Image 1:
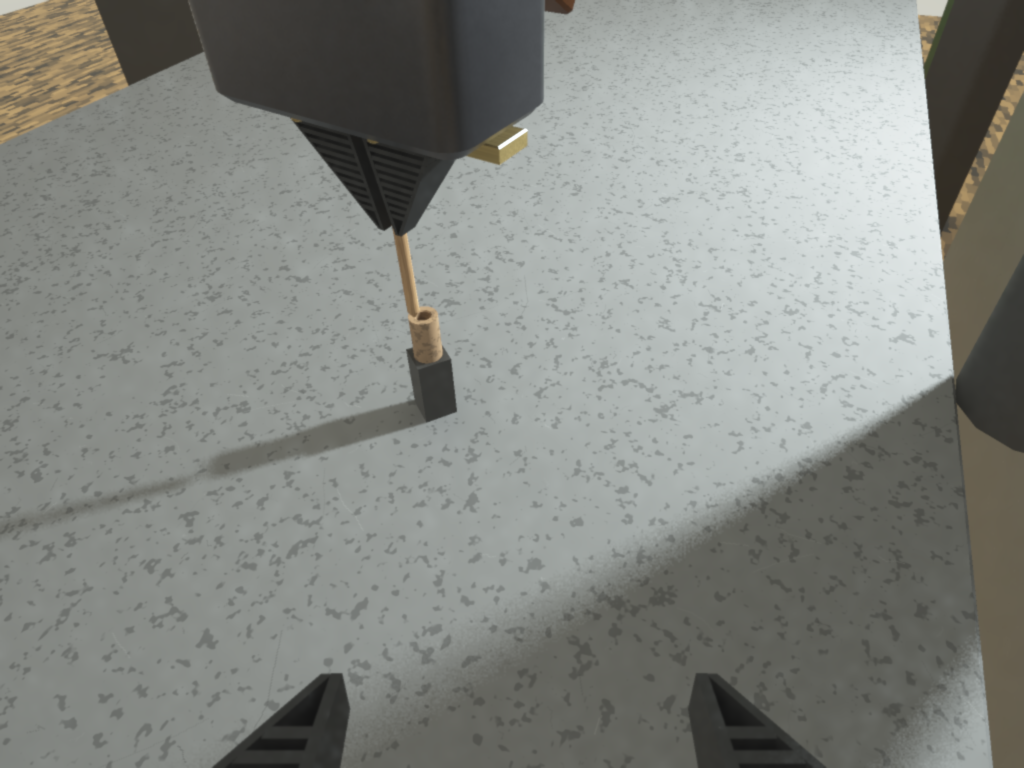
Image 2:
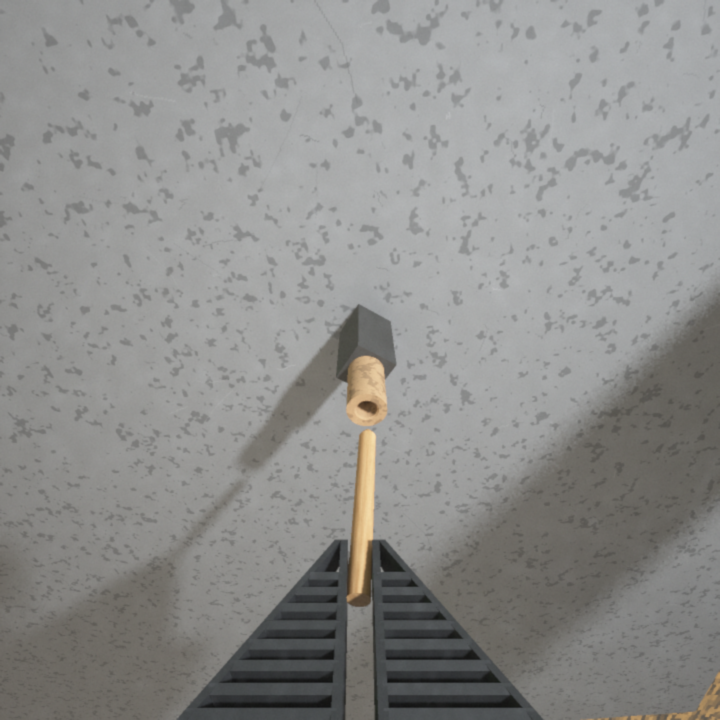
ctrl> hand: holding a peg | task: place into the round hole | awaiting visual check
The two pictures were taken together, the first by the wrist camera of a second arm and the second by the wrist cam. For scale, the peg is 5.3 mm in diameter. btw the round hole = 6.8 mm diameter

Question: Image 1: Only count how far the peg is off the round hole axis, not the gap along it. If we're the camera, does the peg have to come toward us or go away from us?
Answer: away from us

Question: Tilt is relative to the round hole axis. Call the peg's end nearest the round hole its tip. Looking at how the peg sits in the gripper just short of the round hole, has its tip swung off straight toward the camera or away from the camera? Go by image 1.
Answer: Its tip has swung 3° toward the camera.

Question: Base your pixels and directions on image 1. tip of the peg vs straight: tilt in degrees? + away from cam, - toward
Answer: -3°

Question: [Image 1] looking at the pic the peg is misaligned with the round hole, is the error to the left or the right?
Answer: to the left

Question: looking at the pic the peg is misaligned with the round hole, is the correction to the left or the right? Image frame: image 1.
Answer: to the right
